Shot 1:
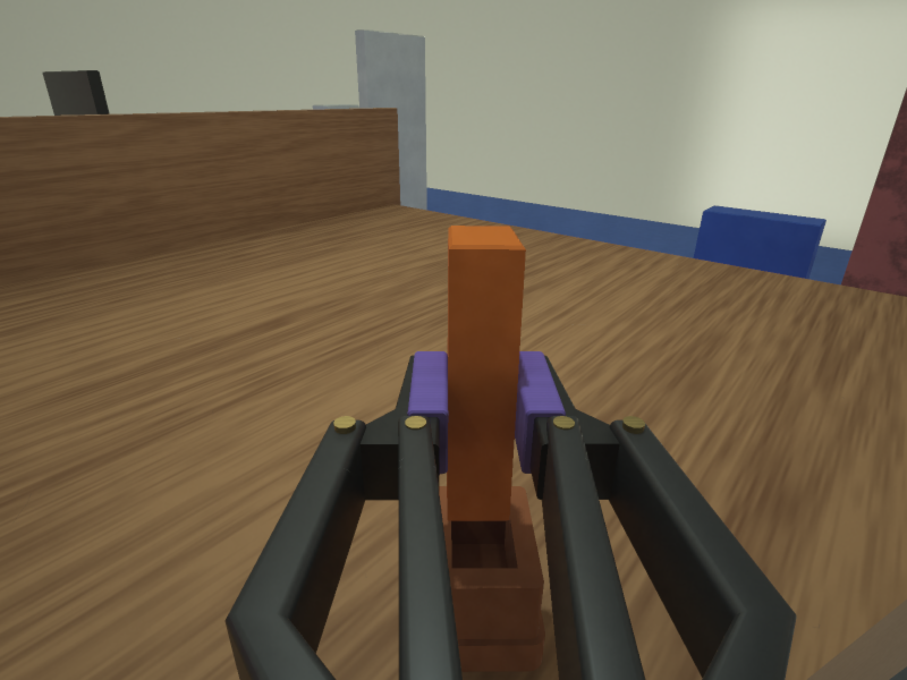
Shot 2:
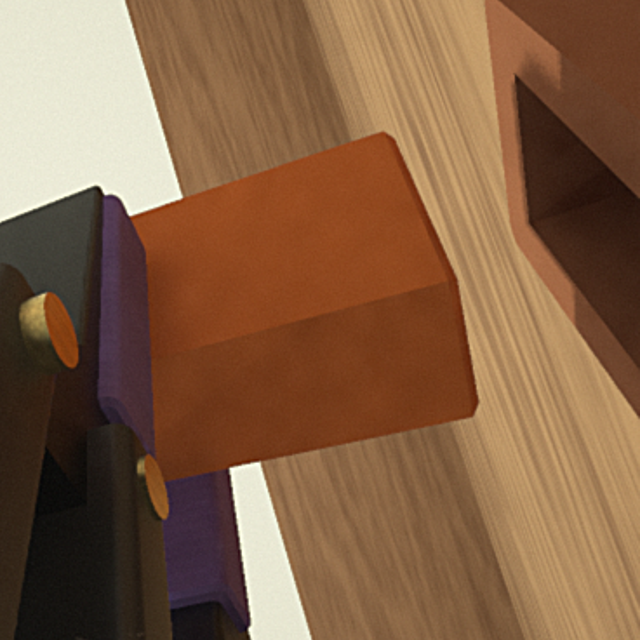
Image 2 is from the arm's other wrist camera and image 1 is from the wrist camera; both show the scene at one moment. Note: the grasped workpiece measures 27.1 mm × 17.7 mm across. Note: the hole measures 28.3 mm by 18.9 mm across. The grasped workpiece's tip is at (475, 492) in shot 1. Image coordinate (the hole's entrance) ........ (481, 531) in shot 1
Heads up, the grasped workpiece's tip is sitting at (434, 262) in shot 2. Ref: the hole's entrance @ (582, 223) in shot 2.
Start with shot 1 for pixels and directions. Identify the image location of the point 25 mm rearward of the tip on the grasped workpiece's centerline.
(477, 421)
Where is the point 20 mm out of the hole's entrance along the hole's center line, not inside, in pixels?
(483, 480)
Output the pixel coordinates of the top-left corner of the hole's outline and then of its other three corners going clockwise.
(450, 499), (507, 499), (517, 568), (451, 568)
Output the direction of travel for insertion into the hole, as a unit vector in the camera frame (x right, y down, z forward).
[-0.01, 0.91, 0.42]
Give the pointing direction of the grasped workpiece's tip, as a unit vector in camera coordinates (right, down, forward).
[-0.01, 0.93, 0.37]
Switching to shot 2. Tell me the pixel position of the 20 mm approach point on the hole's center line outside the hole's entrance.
(364, 291)
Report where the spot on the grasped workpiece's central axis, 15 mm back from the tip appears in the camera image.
(289, 302)
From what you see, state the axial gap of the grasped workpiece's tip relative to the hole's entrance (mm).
12.5
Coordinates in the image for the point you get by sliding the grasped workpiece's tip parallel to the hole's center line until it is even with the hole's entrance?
(566, 221)
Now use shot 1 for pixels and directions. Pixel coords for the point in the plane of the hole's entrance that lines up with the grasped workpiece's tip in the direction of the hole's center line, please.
(474, 523)
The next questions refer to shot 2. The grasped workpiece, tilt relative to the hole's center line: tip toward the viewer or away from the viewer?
toward
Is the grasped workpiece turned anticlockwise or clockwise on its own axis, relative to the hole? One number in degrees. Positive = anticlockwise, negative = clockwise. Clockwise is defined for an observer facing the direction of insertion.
0
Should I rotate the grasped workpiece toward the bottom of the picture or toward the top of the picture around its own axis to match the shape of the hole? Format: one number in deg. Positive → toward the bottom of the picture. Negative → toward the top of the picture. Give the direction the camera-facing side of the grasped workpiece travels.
0
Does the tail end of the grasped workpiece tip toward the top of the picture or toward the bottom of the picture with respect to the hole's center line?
up
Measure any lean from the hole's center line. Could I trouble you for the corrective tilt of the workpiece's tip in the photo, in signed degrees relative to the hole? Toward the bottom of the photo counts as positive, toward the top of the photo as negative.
-2°
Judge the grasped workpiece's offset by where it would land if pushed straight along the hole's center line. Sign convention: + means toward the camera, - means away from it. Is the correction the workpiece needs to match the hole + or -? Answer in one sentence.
The correction is +.
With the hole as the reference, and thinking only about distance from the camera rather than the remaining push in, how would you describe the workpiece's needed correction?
Closer to the camera
